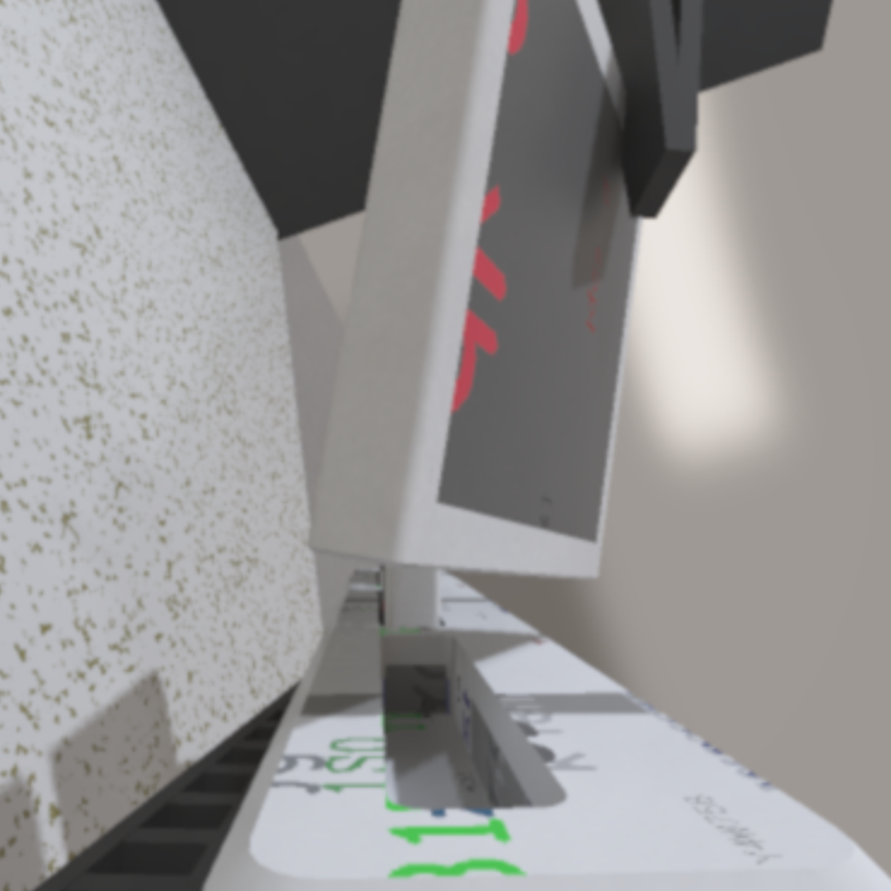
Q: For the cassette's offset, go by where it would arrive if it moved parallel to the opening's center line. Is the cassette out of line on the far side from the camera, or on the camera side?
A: On the far side from the camera, 6.5 mm.
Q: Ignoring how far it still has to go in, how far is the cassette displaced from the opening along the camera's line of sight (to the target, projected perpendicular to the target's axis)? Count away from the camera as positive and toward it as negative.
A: +6.5 mm
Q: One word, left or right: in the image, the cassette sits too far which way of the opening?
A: right
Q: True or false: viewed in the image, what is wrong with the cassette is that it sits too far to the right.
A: True
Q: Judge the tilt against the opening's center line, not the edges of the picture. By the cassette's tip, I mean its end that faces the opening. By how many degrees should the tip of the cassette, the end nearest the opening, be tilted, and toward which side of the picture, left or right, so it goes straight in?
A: 8° to the right
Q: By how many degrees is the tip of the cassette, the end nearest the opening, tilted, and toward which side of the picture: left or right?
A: 8° to the left
